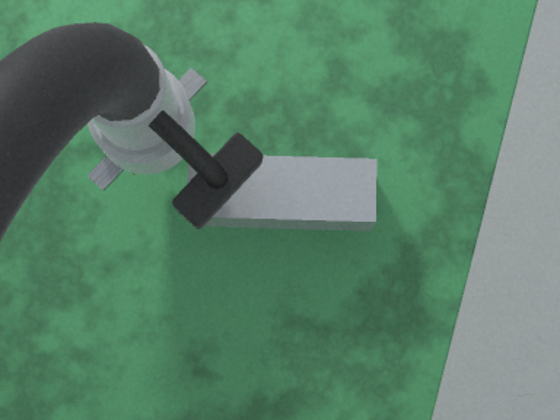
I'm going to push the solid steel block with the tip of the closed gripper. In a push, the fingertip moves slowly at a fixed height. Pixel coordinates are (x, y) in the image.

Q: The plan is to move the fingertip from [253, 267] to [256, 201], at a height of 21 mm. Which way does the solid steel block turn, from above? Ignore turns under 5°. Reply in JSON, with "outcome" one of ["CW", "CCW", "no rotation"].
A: {"outcome": "CW"}
